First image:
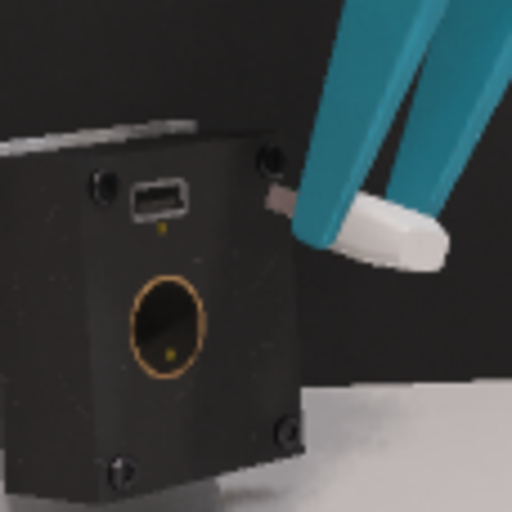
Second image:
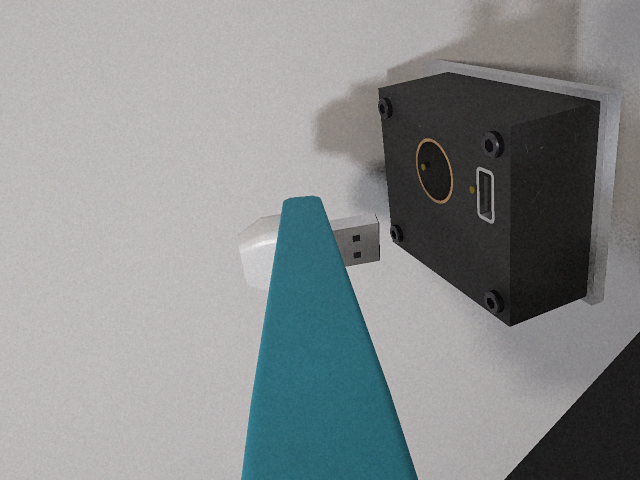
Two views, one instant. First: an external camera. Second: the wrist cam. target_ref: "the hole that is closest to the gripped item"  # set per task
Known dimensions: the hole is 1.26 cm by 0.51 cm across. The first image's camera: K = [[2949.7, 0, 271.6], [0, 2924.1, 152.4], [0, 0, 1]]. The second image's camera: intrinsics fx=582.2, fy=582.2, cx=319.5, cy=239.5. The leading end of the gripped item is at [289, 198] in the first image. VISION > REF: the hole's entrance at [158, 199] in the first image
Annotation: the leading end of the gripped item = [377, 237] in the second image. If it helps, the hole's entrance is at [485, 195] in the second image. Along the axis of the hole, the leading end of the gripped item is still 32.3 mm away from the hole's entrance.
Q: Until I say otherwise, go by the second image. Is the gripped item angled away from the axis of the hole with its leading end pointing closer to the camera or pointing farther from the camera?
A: closer

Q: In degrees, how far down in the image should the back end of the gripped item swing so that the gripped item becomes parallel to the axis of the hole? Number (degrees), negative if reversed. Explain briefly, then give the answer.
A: Leading end at [377, 237]
30 mm back along its center line: [255, 258]
If it were straight, that would be at [261, 273]
The difference has a component of 17.0 px up in the image
At about 4.27 px/mm, that's 17.0 / 4.27 = 4.0 mm
Its back end leans asin(4.0 / 30) = 8° that way, so its leading end points down in the image
Answer: +8

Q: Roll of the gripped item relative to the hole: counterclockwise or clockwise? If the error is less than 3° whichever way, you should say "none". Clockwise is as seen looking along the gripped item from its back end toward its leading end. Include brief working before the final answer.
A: Across its leading end, its midline runs from [377, 217] to [378, 255]
Matched to the hole, that would run from [375, 214] to [379, 258]
So it's rolled about 14° clockwise
Answer: clockwise

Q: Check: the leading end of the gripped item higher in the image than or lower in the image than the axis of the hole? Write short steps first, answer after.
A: Leading end at [377, 237], hole at [485, 195]
Gap along the axis ≈ 32.3 mm
Pushed straight in, it lands at [487, 202]
Its miss has a component of 6.9 px down in the image
Scale that way ≈ 3.85 px/mm
Offset = 6.9 / 3.85 = 1.8 mm
Answer: lower
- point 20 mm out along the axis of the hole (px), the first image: [234, 202]
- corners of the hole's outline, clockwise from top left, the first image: [134, 190], [181, 183], [183, 209], [135, 217]
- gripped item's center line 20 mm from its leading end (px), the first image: [369, 228]
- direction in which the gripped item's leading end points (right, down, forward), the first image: [-0.71, -0.26, 0.66]
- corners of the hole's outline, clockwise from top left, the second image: [478, 169], [491, 175], [491, 220], [479, 214]
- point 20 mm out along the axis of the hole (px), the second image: [419, 216]
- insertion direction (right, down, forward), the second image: [0.91, -0.28, 0.29]
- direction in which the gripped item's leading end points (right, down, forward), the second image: [0.98, -0.17, 0.08]
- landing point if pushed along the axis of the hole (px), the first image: [165, 195]

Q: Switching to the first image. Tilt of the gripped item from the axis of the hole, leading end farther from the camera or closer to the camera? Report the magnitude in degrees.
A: 1° closer

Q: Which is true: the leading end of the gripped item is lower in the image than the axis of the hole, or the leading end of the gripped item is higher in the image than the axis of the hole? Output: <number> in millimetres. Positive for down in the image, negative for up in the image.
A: -0.9
